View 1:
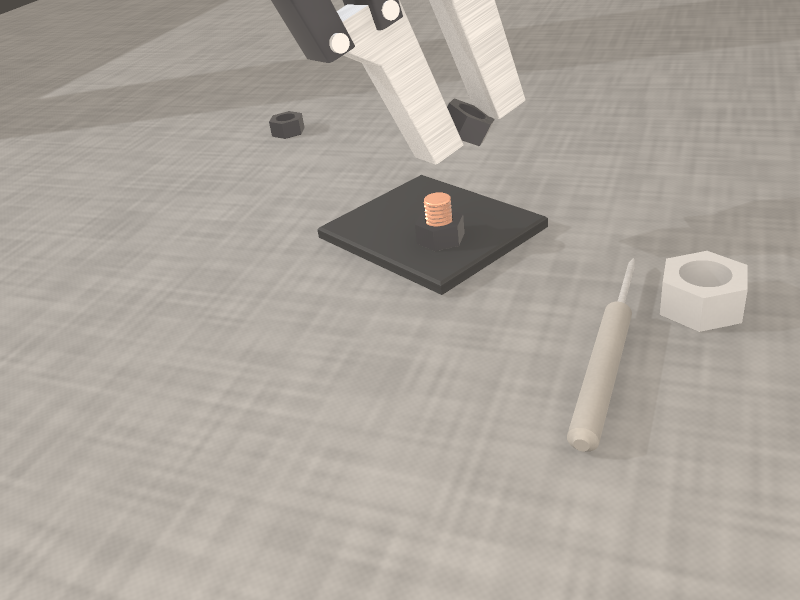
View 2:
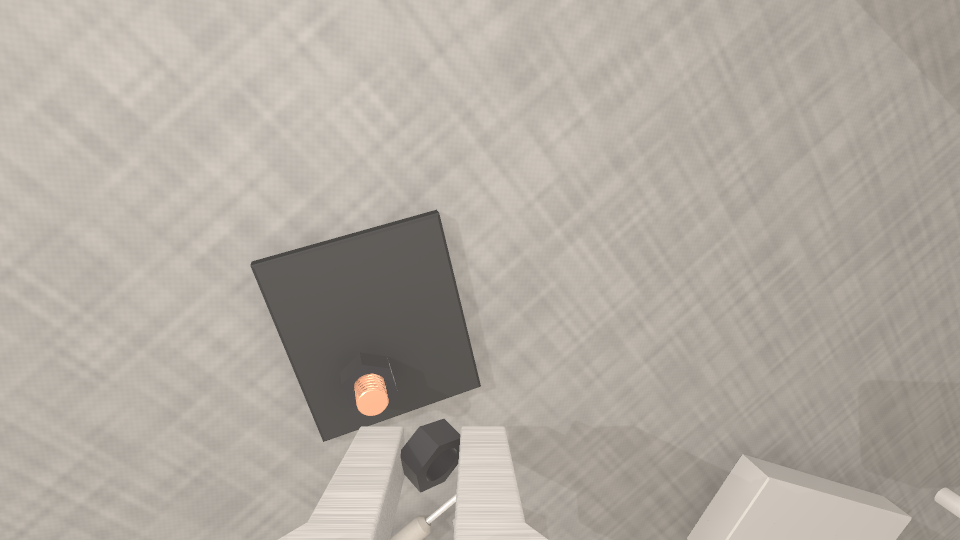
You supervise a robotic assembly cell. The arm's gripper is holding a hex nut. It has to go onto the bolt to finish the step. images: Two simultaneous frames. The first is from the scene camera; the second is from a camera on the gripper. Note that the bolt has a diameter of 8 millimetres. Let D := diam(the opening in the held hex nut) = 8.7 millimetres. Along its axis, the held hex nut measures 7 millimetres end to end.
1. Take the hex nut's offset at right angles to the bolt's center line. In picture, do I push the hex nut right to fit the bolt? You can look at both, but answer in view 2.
No

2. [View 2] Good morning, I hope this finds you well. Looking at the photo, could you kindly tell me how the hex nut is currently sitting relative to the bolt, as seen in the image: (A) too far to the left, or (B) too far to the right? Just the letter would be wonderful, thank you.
B

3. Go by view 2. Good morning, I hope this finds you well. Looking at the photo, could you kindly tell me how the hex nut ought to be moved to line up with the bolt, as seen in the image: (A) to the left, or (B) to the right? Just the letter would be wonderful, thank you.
A

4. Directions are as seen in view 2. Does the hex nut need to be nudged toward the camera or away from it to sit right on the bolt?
Toward it

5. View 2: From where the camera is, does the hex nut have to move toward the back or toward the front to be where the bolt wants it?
front

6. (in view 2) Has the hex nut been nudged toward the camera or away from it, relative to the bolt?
Away from it

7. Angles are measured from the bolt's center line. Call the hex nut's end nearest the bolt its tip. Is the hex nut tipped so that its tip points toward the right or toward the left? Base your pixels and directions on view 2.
Its tip points toward the left.

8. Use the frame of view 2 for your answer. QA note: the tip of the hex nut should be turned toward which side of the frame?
Right

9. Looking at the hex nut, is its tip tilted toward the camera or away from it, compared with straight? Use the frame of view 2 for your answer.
toward

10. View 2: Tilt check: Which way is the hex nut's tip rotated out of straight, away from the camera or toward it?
The tip is rotated 18° toward the camera.

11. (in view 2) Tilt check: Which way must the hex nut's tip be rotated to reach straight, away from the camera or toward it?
The tip must be rotated 18° away from the camera.
